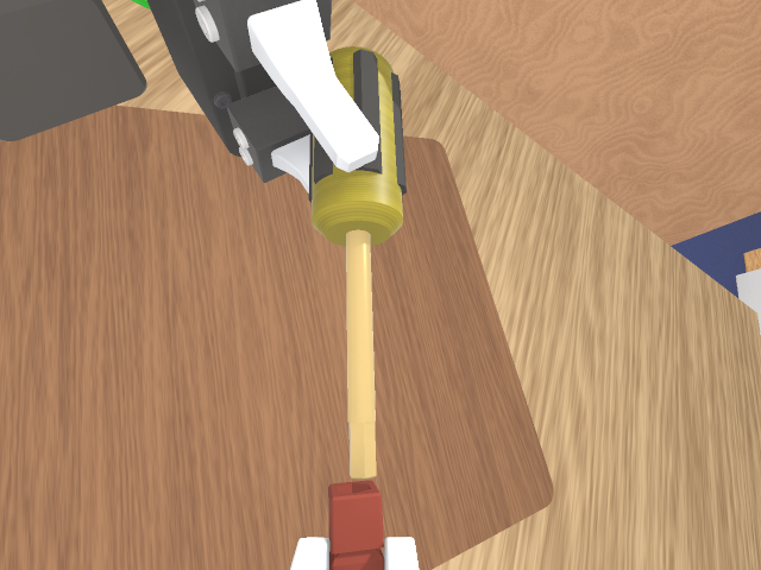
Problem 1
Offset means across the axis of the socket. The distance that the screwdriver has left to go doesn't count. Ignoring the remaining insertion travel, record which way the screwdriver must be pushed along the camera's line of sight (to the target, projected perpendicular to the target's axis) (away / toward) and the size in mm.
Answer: Toward, 6.7 mm
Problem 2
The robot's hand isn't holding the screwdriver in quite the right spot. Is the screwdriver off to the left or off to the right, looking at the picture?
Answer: It's off to the right.
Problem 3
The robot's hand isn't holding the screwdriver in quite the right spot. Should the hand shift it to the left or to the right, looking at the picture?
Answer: It should shift it to the left.
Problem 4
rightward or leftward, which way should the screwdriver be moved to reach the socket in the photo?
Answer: leftward
